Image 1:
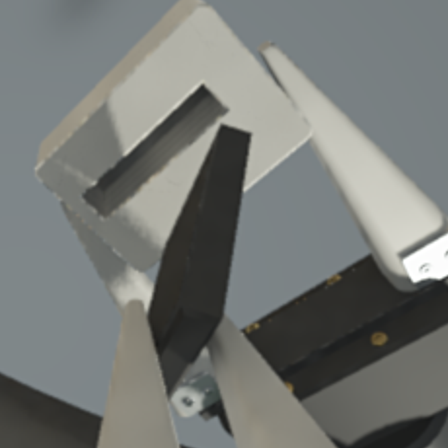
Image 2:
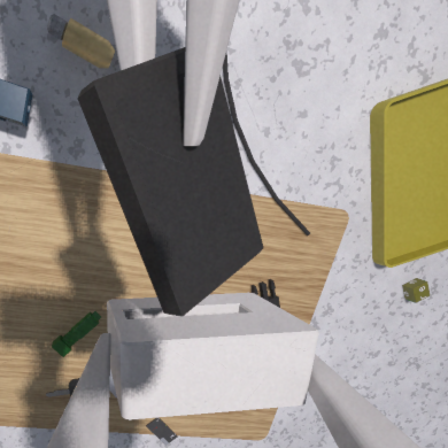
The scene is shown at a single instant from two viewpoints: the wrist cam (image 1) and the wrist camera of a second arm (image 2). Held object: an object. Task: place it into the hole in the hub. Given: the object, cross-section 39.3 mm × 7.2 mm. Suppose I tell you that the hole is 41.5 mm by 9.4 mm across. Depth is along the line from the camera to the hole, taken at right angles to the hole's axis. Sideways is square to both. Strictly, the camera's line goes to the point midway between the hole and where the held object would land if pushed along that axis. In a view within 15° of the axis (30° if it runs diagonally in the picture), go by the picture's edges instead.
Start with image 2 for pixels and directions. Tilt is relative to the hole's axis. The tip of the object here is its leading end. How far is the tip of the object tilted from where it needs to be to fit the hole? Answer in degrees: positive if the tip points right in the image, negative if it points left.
+20°

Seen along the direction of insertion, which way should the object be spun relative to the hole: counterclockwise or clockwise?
It should be spun clockwise.

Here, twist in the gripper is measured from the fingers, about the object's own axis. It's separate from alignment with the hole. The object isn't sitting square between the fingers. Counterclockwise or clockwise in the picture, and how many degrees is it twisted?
Clockwise, 8°

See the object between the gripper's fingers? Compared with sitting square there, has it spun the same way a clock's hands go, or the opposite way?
It has spun the same way as a clock's hands, by 8°.

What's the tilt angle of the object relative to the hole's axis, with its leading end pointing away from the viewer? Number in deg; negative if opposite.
+10

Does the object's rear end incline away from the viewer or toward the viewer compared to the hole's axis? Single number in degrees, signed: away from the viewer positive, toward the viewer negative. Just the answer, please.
-10

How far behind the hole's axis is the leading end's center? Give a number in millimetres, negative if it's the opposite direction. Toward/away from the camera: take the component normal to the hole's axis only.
-10.1
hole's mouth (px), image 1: [150, 155]
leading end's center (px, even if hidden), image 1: [204, 191]
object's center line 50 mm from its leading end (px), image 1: [171, 345]
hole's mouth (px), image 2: [186, 310]
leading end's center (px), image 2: [217, 282]
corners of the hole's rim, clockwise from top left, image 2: [124, 310], [239, 303], [251, 311], [128, 318]
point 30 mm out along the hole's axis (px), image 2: [191, 218]
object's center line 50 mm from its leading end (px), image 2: [159, 101]
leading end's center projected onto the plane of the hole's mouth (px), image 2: [213, 322]
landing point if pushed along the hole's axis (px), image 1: [197, 175]

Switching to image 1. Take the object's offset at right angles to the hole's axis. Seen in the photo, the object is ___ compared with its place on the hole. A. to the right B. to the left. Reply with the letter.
A
